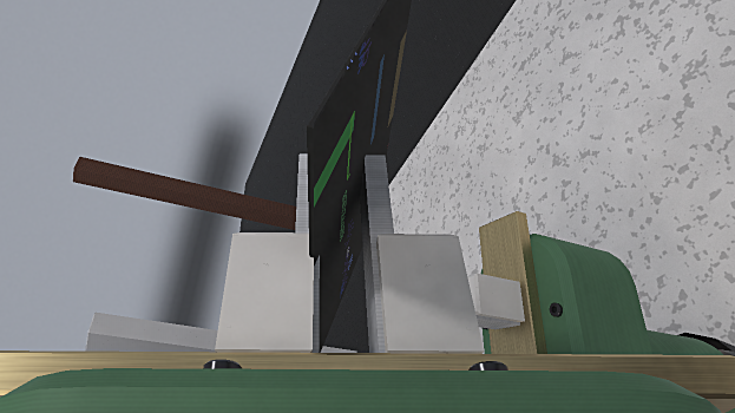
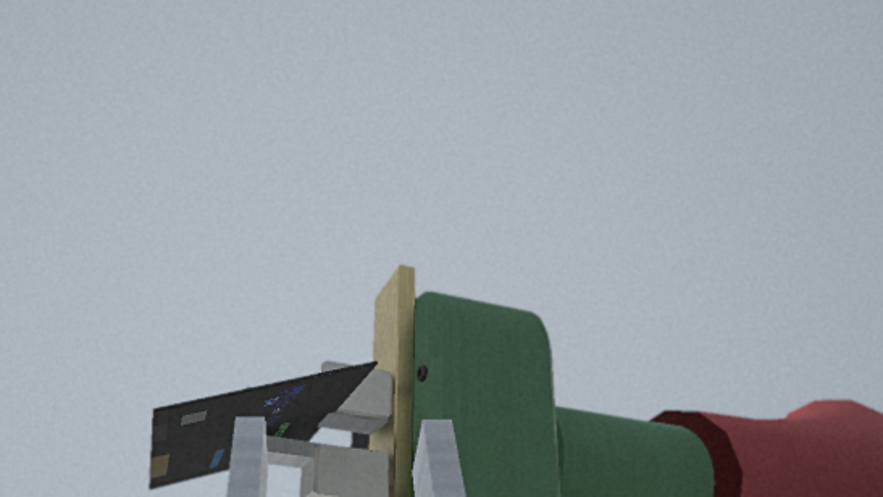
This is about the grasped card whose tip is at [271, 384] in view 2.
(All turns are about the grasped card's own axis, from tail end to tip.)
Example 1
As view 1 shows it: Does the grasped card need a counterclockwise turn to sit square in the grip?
Yes
